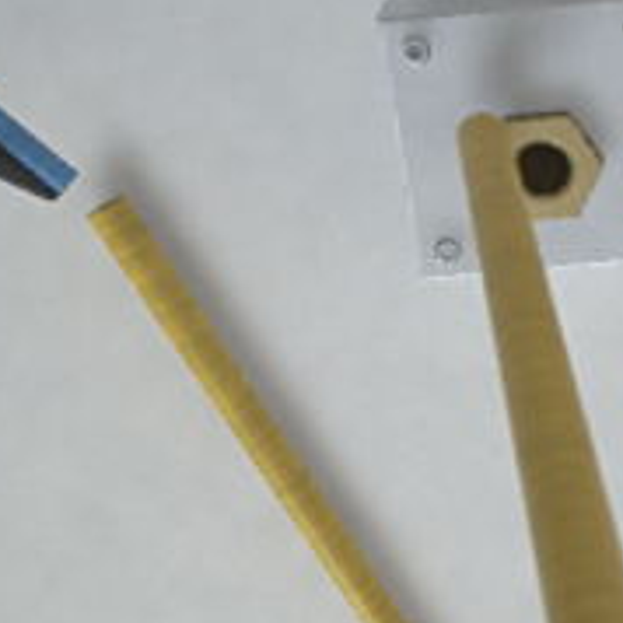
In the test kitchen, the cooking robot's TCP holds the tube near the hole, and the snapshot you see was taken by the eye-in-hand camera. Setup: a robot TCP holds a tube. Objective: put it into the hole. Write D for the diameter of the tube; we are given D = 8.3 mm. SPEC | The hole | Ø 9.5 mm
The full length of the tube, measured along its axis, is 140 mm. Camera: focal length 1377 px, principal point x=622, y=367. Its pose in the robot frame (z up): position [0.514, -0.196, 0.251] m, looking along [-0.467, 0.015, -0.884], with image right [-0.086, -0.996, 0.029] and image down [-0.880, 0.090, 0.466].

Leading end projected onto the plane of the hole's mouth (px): x=482, y=132
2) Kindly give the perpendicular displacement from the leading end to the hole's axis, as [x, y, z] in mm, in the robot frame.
[-7.3, -8.8, 0.0]
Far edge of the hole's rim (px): x=538, y=198
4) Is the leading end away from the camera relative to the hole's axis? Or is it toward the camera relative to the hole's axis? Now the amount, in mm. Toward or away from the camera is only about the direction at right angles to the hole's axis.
4.9 mm toward
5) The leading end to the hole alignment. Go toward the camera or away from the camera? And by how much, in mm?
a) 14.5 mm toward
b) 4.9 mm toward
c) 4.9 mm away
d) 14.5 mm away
c
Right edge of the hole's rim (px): x=571, y=175
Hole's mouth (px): x=542, y=170
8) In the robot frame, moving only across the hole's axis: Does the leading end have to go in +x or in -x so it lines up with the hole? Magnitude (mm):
7.3 mm -x
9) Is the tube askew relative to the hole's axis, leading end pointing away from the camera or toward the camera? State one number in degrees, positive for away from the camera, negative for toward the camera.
-1
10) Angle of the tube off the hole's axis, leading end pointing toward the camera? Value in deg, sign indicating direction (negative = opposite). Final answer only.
1
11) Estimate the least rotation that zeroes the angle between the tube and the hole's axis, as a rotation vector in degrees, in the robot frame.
[-8, 3, 0]
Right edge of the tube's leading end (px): x=507, y=139
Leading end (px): x=481, y=137
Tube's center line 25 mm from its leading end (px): x=496, y=199
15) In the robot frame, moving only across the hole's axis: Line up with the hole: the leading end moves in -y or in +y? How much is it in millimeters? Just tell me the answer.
8.8 mm -y
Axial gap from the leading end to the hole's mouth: 2.1 mm
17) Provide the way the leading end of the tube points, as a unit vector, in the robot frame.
[0.06, 0.14, -0.99]
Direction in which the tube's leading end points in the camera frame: [-0.17, -0.50, 0.85]
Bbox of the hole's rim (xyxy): [513, 142, 571, 198]
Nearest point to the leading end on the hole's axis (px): x=542, y=175
